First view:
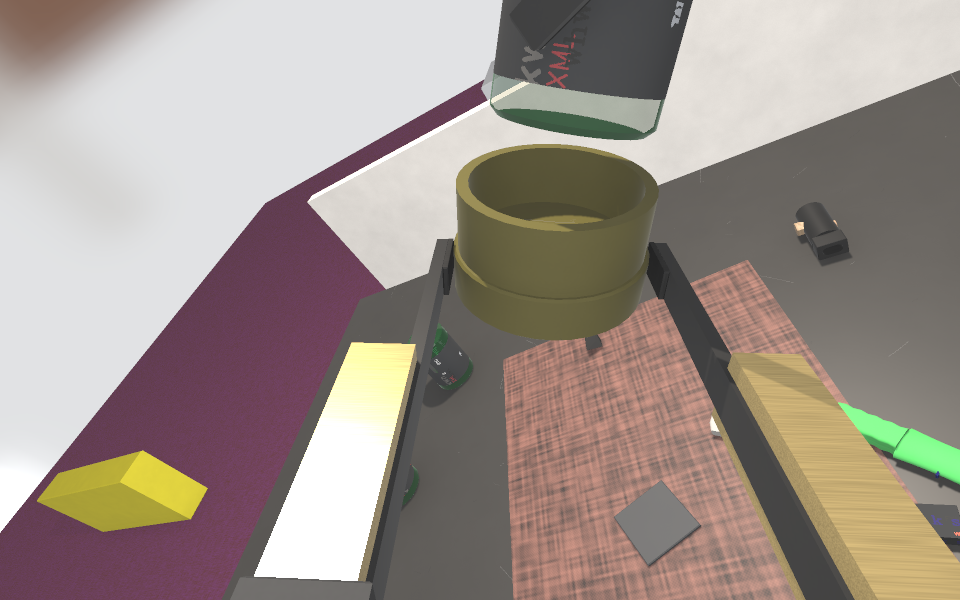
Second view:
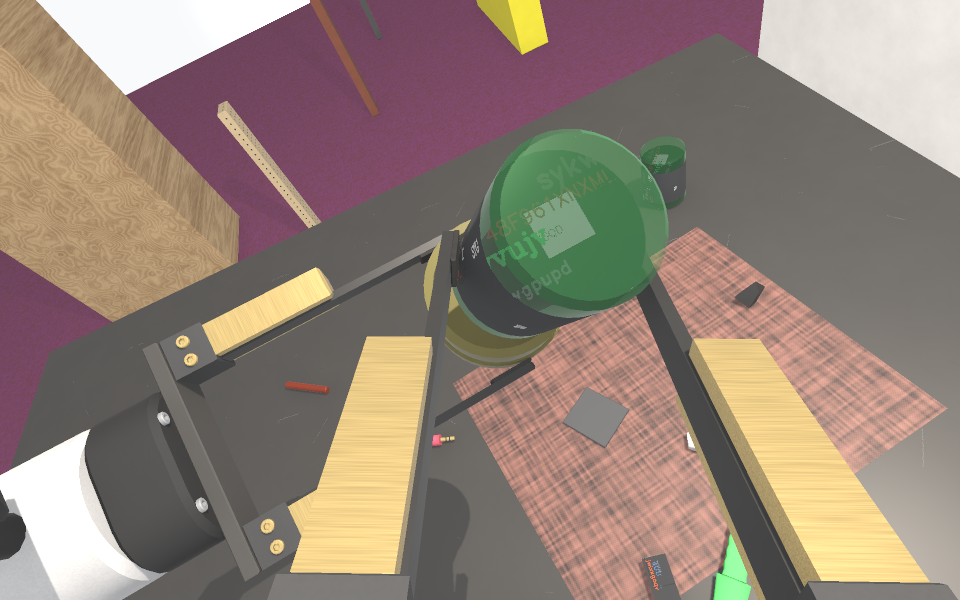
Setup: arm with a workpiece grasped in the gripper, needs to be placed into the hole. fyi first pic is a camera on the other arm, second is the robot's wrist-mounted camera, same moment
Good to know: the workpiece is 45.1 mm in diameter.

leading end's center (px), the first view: x=570, y=122
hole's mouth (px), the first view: x=555, y=180
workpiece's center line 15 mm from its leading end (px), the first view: x=582, y=62
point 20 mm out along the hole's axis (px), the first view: x=561, y=109
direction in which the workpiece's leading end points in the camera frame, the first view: [-0.13, 0.88, 0.46]
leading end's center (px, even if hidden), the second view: x=512, y=276
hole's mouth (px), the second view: x=497, y=284
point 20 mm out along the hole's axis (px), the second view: x=498, y=271
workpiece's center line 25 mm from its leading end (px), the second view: x=533, y=258
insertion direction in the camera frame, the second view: [0.02, 0.20, 0.98]
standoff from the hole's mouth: 15.1 mm
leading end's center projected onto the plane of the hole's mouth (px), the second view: x=510, y=285
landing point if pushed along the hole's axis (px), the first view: x=565, y=174
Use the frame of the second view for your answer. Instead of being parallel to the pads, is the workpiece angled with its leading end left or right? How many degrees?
12.6° left
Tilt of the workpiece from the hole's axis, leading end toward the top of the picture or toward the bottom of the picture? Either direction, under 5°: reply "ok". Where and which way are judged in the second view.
ok
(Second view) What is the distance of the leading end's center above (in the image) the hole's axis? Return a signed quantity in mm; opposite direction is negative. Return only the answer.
-0.6
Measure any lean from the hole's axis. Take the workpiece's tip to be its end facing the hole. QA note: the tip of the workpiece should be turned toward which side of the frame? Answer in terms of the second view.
Right
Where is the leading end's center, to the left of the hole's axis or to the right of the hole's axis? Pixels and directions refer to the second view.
right
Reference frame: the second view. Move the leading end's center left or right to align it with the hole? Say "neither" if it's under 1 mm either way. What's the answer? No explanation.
left
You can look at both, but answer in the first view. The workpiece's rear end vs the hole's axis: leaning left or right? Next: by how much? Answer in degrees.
6.0° right
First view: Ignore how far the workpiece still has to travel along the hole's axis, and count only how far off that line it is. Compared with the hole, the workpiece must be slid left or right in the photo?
Left
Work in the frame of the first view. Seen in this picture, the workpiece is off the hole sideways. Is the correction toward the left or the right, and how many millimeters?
Toward the left, 2.6 mm
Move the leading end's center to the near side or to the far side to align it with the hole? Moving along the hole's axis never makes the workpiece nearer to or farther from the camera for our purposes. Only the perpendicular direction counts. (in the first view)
near side
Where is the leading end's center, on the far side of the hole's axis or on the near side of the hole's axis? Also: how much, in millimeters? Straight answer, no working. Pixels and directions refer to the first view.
4.5 mm to the far side
